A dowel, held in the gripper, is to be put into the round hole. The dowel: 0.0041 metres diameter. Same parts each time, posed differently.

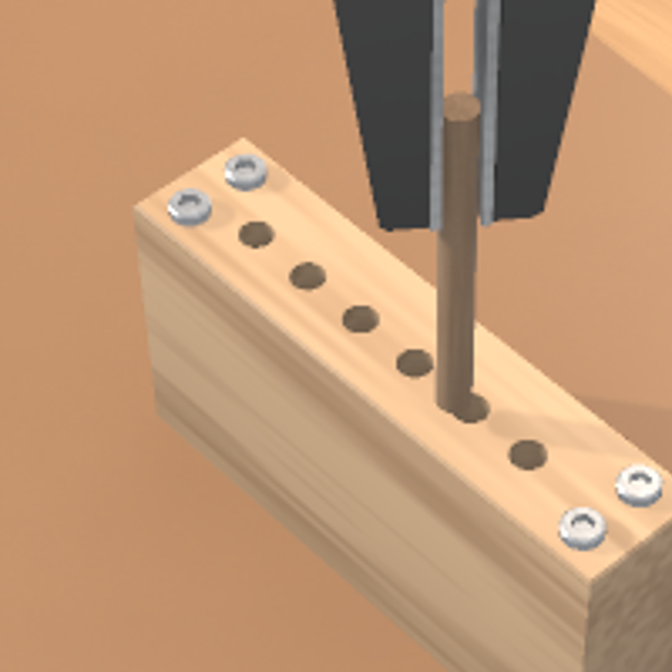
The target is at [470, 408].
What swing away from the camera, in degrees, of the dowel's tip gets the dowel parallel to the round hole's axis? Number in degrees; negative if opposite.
0.0
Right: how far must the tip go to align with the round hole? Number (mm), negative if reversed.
+1.9
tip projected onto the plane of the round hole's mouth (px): [453, 415]

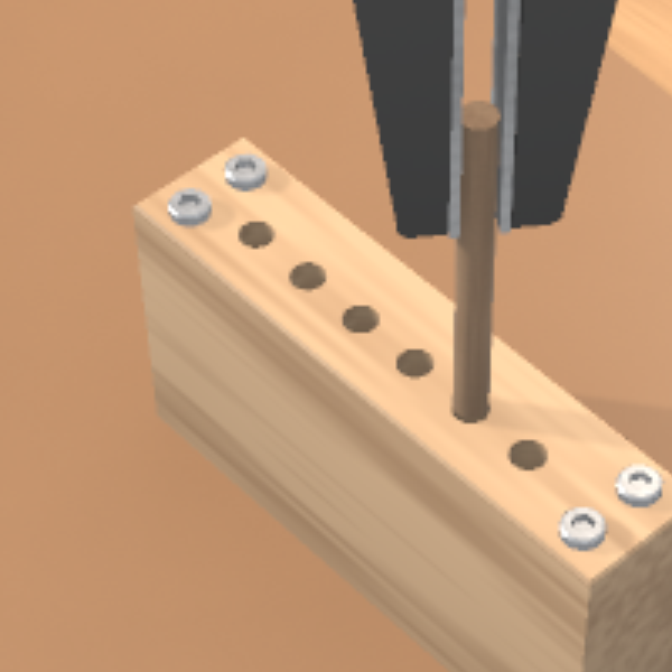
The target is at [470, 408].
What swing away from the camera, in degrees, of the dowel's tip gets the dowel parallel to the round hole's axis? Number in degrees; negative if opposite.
0.0
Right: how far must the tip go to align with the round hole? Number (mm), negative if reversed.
0.0
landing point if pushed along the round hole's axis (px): [470, 408]

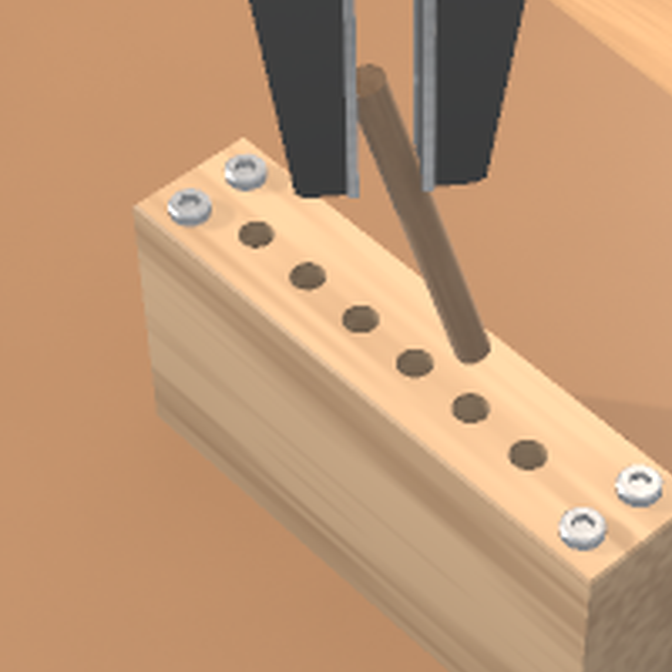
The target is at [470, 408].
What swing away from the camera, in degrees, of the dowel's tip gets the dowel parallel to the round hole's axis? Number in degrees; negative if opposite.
-5.3
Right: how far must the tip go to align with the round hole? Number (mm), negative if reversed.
0.0
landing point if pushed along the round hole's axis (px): [471, 408]

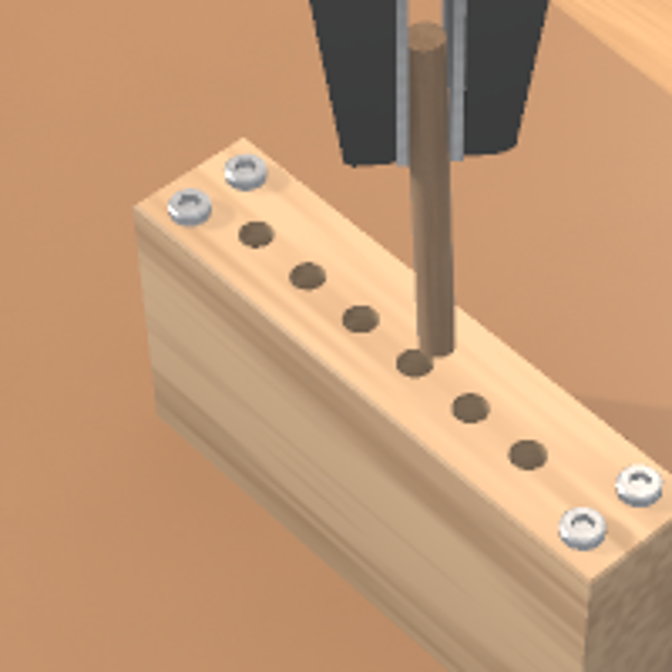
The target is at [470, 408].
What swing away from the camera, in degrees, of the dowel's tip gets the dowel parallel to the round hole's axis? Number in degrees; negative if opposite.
-0.4
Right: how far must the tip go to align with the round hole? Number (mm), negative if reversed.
+3.8
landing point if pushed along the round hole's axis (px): [436, 418]

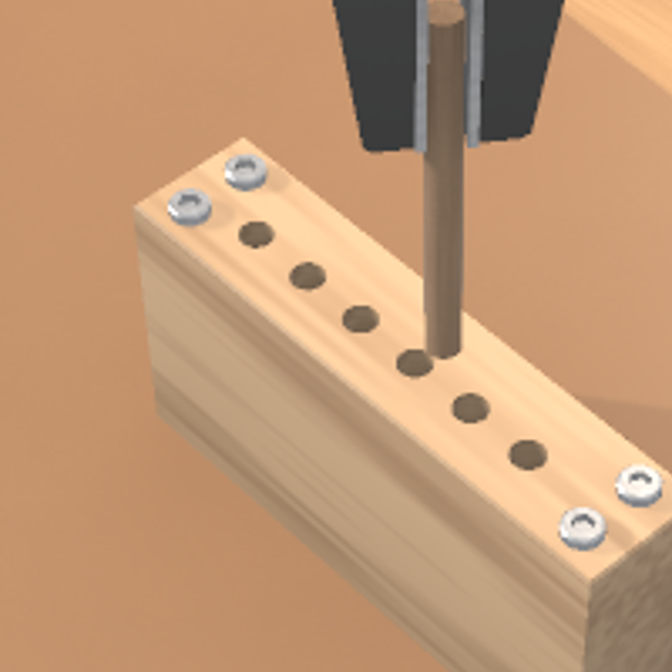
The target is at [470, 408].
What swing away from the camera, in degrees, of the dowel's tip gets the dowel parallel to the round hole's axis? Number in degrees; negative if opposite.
+4.9
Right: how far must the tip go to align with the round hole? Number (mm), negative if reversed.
+3.1
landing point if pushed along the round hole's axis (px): [442, 418]

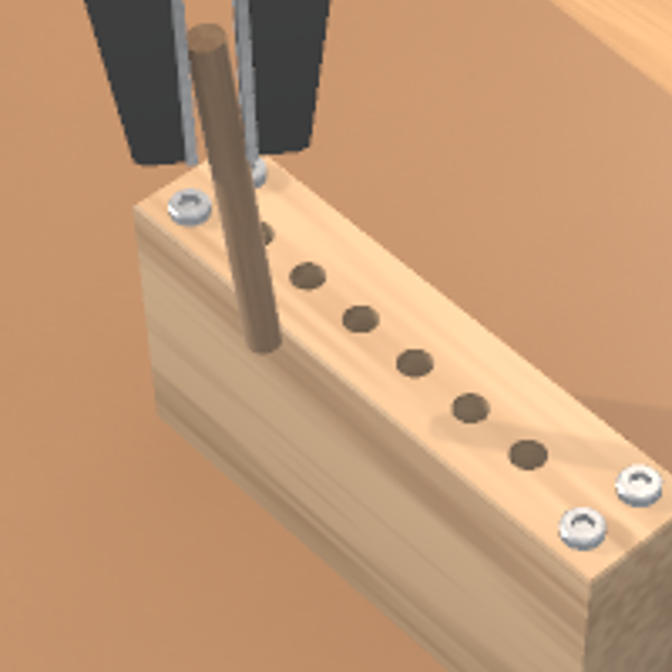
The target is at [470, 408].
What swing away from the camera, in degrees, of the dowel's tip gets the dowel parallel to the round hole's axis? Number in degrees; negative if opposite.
-0.2
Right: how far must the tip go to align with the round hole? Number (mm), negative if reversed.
+22.5
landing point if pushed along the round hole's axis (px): [267, 397]

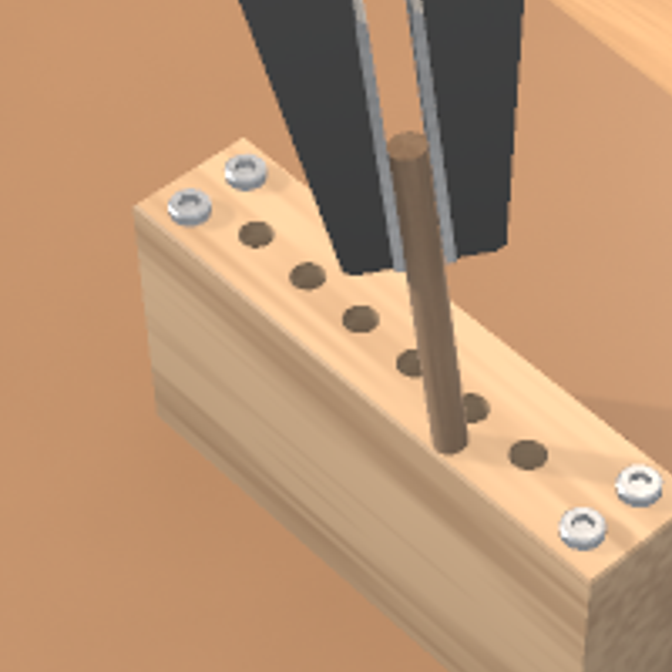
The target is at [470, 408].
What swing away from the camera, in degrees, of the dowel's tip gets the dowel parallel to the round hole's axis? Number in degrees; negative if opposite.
+1.6
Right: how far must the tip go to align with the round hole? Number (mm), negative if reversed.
+2.1
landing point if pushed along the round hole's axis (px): [450, 443]

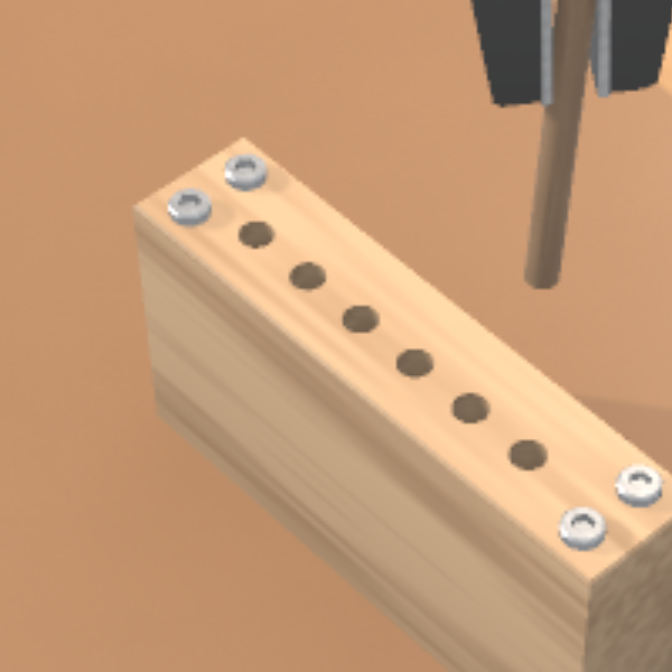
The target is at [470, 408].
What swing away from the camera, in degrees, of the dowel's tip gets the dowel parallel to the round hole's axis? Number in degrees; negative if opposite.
+0.3
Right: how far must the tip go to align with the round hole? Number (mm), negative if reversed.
-7.3
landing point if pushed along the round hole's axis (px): [541, 283]
